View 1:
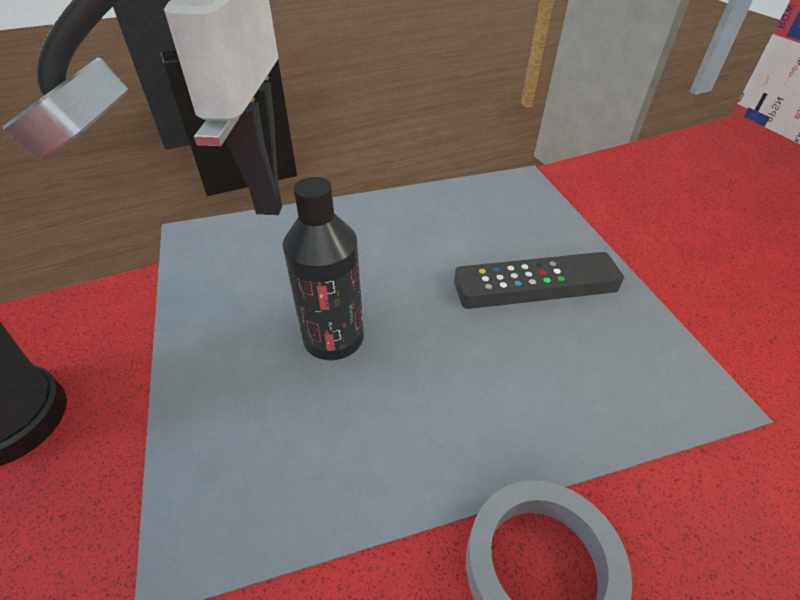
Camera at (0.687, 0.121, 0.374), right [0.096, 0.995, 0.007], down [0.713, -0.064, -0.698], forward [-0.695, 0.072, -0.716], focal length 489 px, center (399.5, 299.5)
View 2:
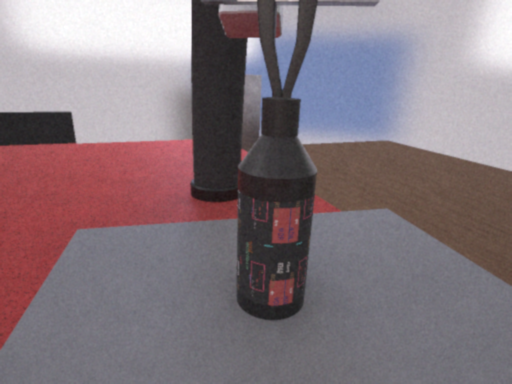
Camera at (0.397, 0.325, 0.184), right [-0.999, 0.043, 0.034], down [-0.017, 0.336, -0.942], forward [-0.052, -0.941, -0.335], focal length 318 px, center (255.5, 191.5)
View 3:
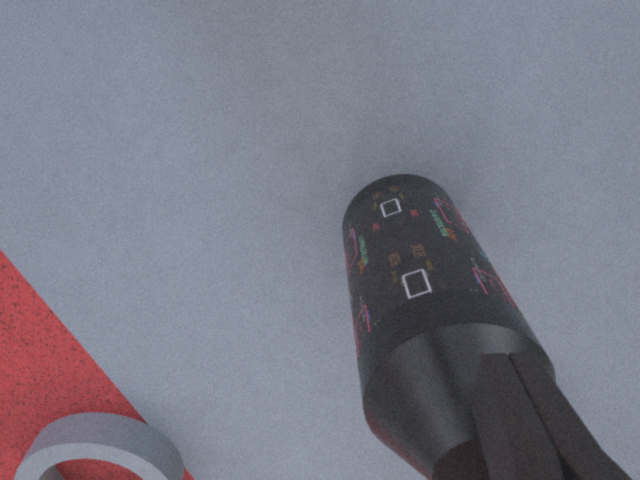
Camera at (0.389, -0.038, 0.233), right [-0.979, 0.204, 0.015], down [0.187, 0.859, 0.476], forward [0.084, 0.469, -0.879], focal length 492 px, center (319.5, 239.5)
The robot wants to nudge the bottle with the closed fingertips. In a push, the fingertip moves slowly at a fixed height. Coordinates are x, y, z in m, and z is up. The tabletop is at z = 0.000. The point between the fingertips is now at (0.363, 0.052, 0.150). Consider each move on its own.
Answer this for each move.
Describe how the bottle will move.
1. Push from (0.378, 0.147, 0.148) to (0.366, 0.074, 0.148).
It starts to tip over.
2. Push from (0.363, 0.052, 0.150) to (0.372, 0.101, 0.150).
It starts to tip over.
